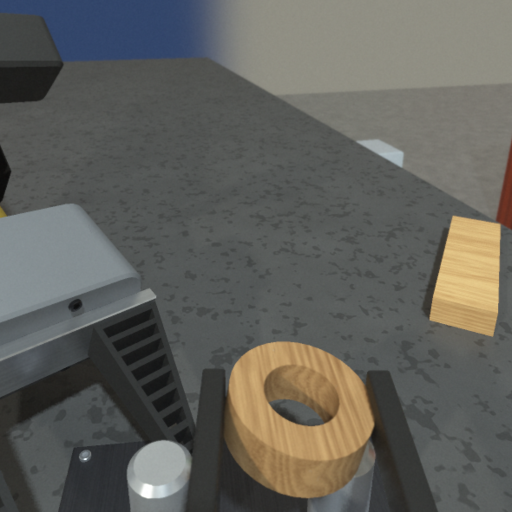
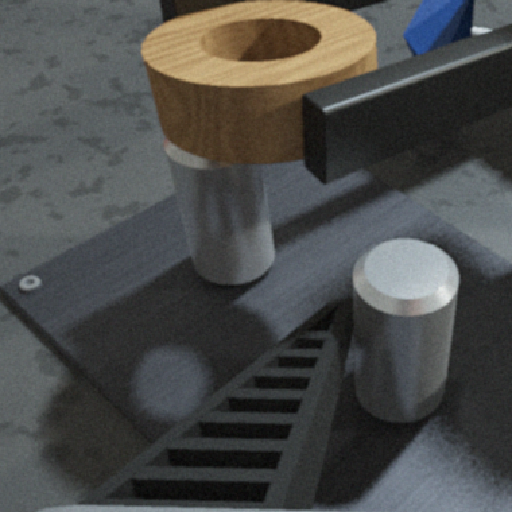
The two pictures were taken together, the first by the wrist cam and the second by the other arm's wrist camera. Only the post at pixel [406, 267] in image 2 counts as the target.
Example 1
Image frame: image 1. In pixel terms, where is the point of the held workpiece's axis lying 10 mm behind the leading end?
(298, 402)
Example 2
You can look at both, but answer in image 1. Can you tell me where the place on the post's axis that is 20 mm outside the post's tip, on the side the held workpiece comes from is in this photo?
(155, 407)
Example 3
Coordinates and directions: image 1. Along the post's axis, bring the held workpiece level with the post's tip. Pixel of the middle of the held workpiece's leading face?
(290, 459)
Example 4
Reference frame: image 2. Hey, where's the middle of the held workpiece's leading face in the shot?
(272, 112)
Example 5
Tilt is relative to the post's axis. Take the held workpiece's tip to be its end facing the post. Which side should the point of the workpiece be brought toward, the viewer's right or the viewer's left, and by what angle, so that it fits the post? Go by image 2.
The viewer's left, 3°
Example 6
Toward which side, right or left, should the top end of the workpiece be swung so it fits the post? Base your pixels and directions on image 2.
right
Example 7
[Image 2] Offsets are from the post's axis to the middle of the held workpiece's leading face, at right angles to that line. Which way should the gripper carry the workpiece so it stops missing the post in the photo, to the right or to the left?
It should carry it to the right.
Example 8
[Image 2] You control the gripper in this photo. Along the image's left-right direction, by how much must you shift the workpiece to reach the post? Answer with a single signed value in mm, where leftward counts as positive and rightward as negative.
-23 mm
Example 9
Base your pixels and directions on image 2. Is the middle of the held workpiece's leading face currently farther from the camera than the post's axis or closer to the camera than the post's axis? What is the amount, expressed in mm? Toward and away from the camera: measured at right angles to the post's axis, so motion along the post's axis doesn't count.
farther, 30 mm
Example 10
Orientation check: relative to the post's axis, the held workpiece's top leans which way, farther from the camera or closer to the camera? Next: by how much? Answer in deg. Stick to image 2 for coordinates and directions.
farther, 9°
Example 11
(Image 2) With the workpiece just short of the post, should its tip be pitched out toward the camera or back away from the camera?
Back away from the camera
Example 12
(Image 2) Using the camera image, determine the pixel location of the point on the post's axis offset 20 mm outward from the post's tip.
(411, 176)
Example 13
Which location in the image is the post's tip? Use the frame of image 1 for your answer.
(159, 462)
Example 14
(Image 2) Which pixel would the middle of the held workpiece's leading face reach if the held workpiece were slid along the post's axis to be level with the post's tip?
(278, 162)
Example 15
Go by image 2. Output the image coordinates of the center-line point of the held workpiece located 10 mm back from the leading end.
(264, 58)
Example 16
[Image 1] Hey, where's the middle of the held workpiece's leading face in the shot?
(291, 429)
